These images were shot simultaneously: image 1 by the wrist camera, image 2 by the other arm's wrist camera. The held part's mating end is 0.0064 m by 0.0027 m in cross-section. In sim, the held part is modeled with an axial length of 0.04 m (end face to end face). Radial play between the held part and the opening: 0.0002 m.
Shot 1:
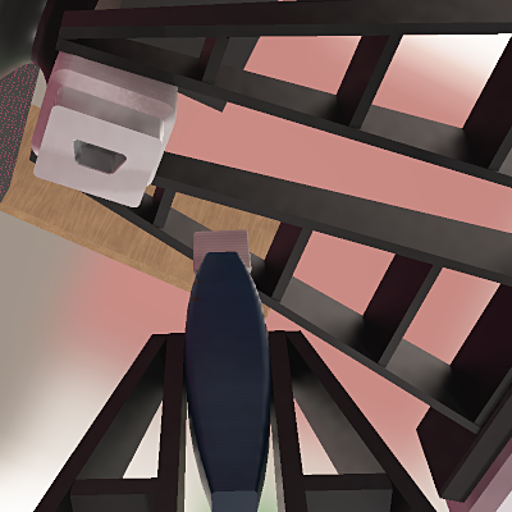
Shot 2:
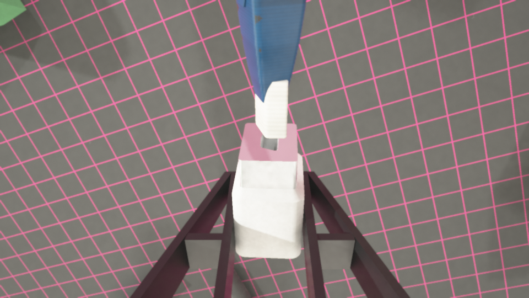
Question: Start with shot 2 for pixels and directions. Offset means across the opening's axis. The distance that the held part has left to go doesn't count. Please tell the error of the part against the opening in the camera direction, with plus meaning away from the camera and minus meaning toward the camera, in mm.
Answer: -16.1 mm
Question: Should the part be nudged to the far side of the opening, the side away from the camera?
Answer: Yes
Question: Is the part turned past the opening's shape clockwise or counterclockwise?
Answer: counterclockwise
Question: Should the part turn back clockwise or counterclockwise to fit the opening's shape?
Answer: clockwise
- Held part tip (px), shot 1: [220, 239]
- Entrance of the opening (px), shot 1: [97, 158]
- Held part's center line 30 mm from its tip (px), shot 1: [229, 418]
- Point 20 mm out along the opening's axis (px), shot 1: [78, 243]
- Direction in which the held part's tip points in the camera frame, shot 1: [-0.01, -0.57, 0.82]
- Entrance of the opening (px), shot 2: [269, 140]
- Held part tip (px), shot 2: [269, 129]
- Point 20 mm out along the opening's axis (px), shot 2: [269, 33]
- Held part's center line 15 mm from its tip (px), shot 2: [269, 17]
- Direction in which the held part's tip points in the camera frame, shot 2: [0.01, 0.84, 0.54]
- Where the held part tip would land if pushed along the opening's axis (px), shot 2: [269, 193]
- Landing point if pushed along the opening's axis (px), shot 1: [219, 193]
